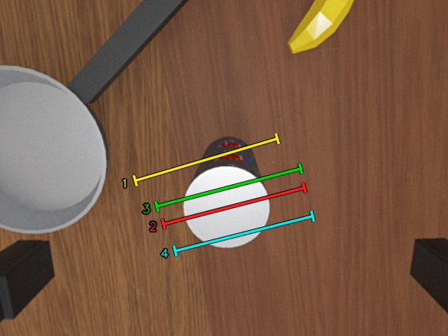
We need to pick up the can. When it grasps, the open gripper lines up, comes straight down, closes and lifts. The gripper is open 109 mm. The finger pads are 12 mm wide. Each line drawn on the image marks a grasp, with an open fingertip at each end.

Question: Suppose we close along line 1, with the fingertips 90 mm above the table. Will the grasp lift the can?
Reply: No
